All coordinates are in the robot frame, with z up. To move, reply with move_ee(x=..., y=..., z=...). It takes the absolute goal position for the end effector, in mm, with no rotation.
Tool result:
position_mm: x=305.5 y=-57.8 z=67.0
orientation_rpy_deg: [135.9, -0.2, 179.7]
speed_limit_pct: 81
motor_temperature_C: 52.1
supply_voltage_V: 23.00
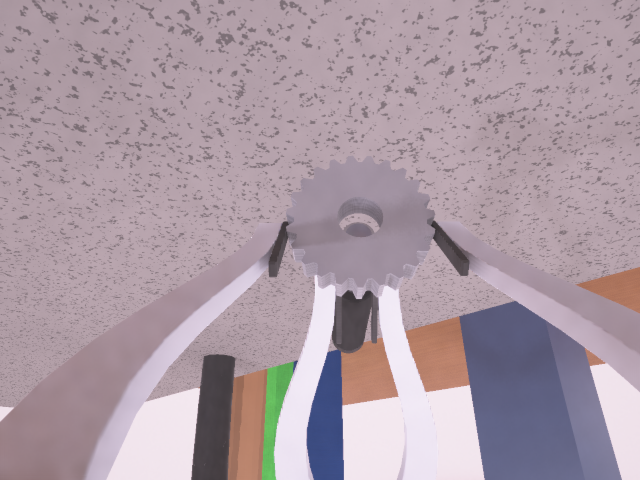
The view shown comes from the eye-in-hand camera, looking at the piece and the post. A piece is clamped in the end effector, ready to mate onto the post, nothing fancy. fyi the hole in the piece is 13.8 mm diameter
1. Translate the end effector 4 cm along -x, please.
move_ee(x=265.5, y=-57.8, z=67.0)

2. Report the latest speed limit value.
81%
